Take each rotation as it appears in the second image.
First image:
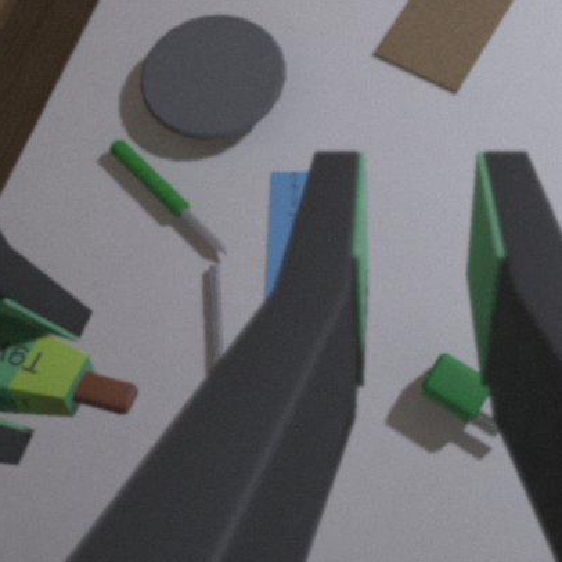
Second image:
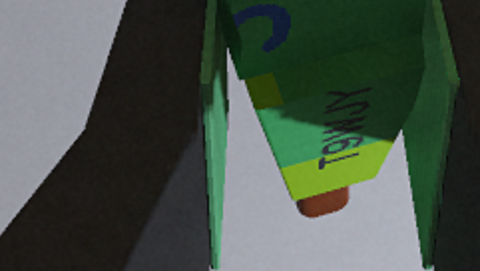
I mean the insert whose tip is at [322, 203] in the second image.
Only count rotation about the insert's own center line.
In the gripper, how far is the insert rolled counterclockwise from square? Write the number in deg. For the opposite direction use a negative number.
17
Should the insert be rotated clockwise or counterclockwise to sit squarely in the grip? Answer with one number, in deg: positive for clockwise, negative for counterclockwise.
17
